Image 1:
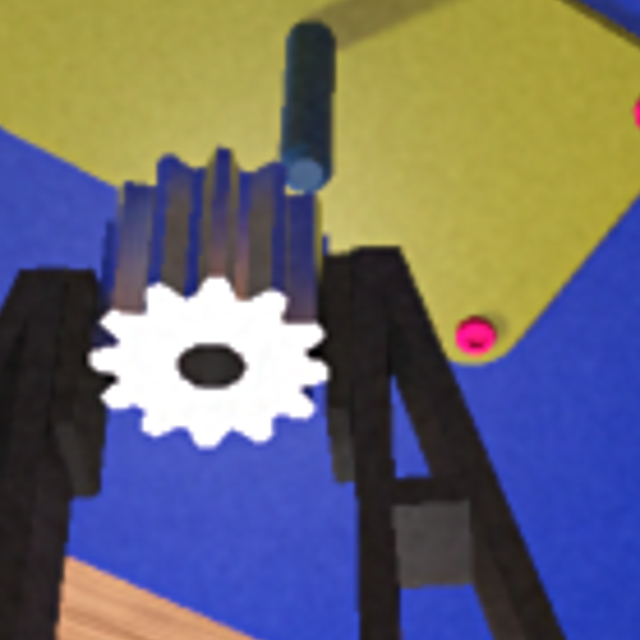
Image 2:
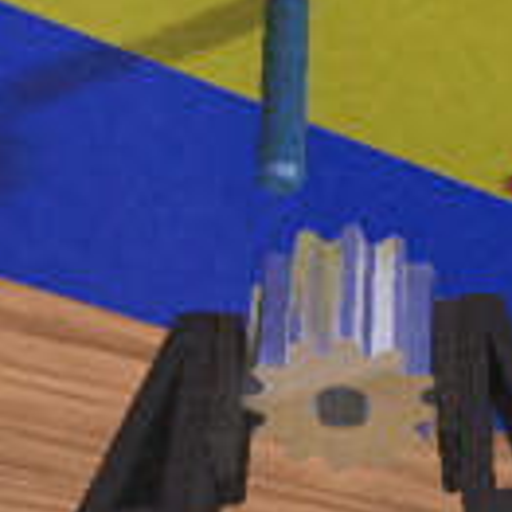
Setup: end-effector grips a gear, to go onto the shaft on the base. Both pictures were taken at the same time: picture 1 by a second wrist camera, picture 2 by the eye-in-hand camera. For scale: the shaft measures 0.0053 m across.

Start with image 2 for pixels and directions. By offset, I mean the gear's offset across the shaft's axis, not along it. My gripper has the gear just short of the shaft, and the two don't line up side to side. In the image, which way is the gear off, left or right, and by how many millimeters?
Right, 7.6 mm

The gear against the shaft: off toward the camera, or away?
away

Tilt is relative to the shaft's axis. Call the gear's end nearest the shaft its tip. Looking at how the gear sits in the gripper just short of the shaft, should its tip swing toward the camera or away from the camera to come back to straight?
Its tip should swing 11° toward the camera.
